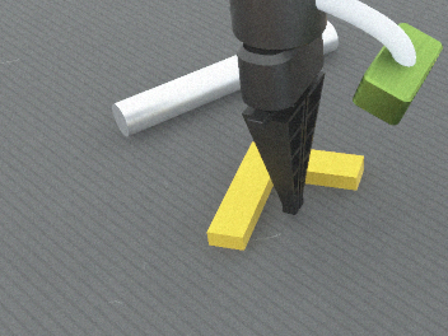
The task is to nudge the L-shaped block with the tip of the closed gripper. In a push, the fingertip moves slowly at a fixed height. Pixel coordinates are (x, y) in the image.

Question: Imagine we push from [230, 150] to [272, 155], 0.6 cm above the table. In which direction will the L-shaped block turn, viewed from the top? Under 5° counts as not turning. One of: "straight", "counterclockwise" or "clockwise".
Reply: clockwise
